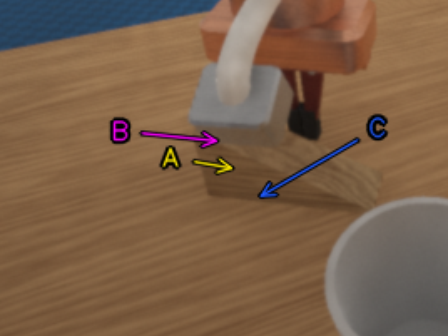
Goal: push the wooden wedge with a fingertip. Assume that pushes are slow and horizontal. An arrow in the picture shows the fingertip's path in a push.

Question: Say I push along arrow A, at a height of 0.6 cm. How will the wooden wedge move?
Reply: It slides along with almost no turn.
